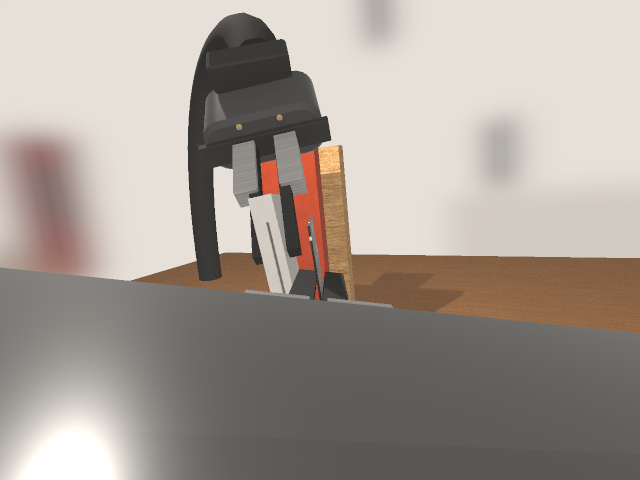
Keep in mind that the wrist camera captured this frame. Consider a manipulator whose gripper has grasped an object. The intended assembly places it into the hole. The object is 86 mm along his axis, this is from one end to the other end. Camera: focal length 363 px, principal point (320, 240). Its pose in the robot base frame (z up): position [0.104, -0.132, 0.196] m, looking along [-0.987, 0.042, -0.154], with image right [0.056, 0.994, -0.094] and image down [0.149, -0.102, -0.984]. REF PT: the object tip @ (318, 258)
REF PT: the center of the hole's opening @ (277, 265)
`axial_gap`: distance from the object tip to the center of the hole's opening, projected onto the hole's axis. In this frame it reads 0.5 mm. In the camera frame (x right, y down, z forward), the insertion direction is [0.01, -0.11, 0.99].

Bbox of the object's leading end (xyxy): [310, 217, 325, 298]
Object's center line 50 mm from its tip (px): (319, 275)
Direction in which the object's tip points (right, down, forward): [-0.01, -0.11, 0.99]
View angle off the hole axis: 13 deg
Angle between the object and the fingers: 2 deg
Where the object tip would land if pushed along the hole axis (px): (318, 258)

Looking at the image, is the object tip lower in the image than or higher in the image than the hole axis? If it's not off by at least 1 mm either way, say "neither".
Higher

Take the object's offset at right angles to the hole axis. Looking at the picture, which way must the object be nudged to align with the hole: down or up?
Down

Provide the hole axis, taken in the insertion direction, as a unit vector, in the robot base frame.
[-1.00, 0.07, -0.05]

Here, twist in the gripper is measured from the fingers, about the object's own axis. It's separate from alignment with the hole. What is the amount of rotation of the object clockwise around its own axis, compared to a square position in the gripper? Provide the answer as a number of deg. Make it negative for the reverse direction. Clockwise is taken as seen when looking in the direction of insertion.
-15

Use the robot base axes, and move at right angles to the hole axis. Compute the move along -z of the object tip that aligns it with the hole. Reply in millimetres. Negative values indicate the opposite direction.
2.0

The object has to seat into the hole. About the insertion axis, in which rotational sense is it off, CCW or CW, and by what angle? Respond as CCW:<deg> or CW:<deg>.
CW:3

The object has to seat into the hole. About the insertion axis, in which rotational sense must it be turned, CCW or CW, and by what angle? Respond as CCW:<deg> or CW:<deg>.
CCW:3

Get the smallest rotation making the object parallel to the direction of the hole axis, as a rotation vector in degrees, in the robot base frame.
[0, -1, -1]

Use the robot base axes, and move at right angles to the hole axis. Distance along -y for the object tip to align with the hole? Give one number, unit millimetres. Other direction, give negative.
25.7

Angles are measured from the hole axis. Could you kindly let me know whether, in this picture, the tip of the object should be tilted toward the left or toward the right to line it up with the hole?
The tip should be tilted toward the right.

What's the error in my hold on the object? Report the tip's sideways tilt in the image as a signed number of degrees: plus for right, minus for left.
-2°
